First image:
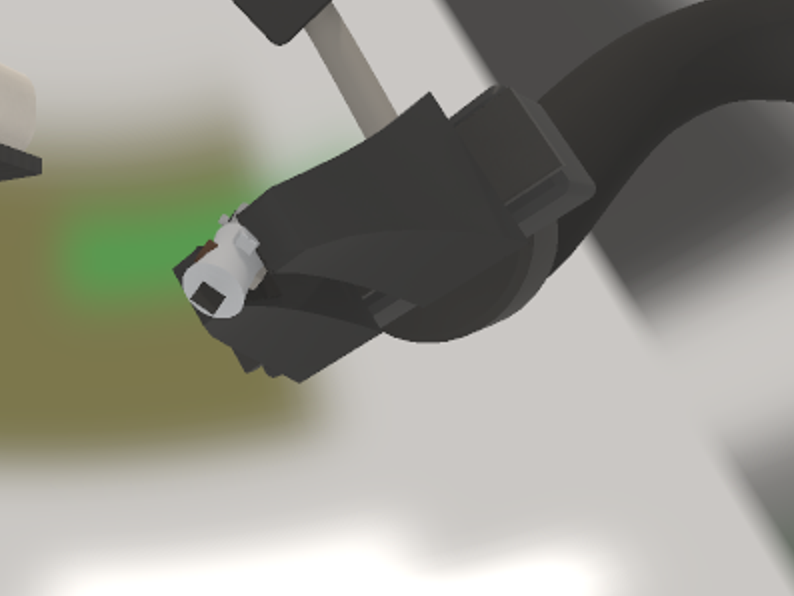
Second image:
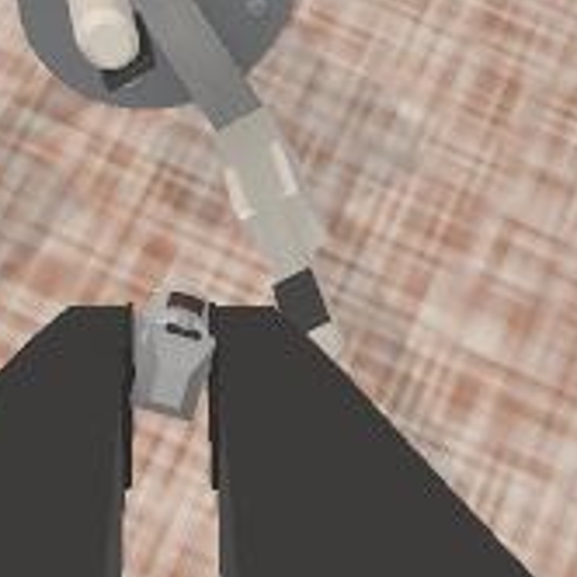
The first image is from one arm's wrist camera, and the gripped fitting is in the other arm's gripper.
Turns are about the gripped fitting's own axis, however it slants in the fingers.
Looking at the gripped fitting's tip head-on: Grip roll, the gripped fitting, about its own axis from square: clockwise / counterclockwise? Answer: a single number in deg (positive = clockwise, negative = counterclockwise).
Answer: -15.3
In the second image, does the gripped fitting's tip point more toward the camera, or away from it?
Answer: away
